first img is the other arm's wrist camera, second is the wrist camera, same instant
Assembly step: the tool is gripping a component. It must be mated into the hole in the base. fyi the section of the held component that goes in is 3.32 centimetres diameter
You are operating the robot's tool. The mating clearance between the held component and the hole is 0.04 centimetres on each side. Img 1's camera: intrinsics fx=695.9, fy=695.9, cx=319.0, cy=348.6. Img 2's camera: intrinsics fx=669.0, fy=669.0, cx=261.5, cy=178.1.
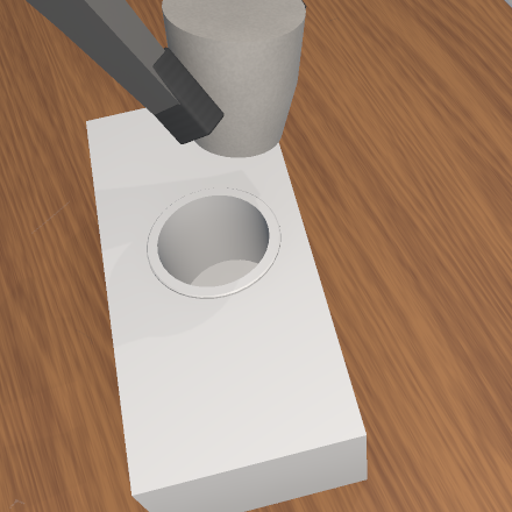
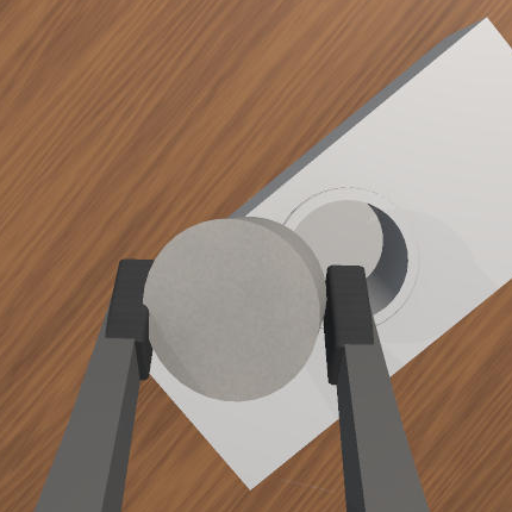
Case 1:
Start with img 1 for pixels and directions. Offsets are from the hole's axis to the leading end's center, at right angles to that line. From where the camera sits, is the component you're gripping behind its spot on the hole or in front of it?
Behind

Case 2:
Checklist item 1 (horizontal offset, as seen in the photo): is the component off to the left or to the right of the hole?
Right

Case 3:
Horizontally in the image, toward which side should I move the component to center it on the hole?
The left.

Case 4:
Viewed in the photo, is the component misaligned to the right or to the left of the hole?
Right

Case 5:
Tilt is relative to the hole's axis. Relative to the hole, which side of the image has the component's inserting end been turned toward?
Left

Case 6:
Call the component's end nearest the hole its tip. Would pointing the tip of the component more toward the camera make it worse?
Yes
